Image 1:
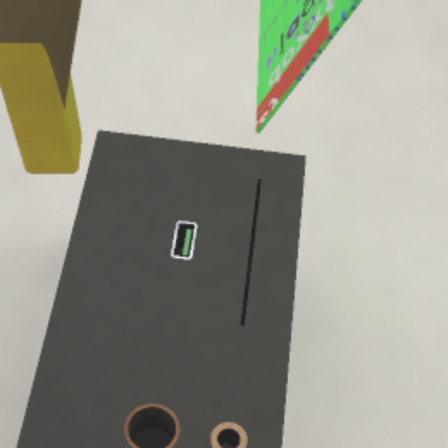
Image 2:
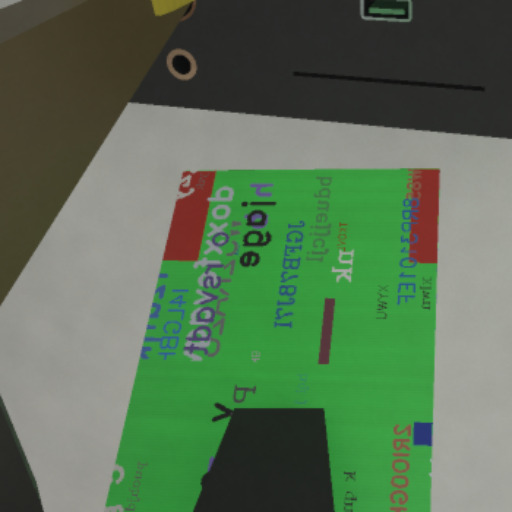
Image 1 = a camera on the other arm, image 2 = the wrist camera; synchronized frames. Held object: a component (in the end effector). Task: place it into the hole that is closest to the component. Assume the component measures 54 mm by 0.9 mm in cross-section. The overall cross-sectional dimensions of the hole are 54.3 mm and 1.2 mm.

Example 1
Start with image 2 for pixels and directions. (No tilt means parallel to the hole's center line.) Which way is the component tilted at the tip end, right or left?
Left
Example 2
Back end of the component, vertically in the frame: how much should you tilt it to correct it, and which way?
27°, up
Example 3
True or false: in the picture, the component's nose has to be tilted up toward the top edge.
False
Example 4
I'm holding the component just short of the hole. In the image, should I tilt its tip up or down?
Down
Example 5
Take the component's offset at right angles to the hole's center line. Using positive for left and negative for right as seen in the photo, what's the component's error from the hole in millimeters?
+0.9 mm
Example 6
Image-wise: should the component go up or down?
Down
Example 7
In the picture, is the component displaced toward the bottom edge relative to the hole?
No
